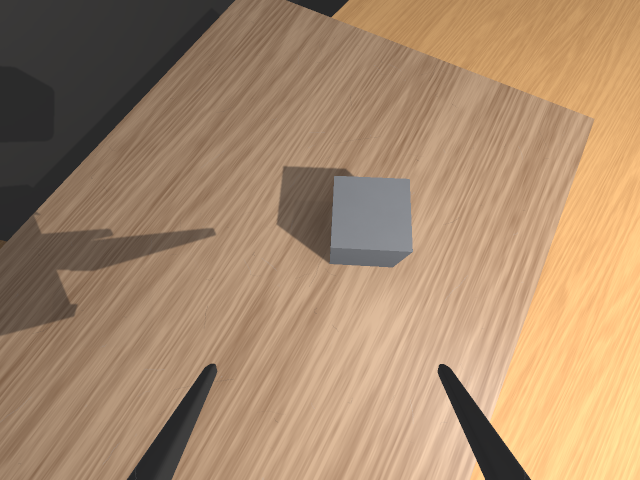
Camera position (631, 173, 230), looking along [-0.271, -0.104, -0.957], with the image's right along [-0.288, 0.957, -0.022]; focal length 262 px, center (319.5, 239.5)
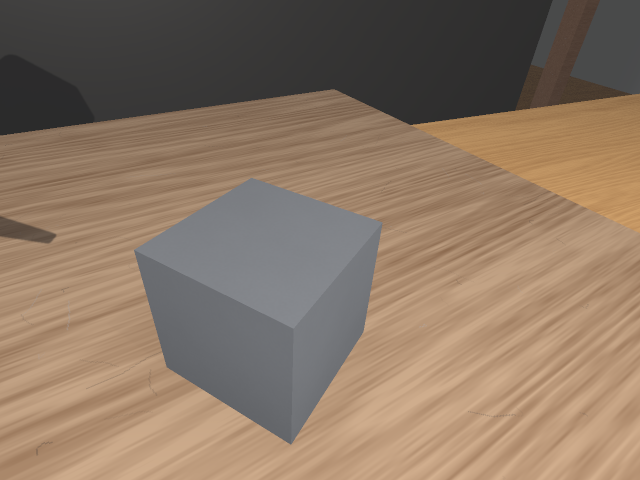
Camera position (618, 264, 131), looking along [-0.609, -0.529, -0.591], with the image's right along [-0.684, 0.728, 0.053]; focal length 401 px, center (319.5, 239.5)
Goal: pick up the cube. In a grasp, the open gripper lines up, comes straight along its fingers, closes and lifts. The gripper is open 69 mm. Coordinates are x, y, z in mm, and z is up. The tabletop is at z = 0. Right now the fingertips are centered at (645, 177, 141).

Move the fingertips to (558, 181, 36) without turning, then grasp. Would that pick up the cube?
Yes

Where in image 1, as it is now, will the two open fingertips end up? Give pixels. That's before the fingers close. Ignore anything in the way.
(318, 228) and (407, 228)

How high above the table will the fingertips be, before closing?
36 mm

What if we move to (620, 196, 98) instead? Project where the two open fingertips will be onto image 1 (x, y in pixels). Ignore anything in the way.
(307, 310) and (450, 310)

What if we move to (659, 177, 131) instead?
(212, 405) and (419, 406)

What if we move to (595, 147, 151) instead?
(183, 189) and (387, 187)

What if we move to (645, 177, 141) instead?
(217, 366) and (438, 367)

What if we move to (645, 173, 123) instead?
(225, 356) and (407, 356)

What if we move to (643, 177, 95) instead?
(256, 346) and (399, 346)

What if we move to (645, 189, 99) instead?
(275, 360) and (426, 360)

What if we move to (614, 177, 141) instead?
(252, 273) and (453, 272)
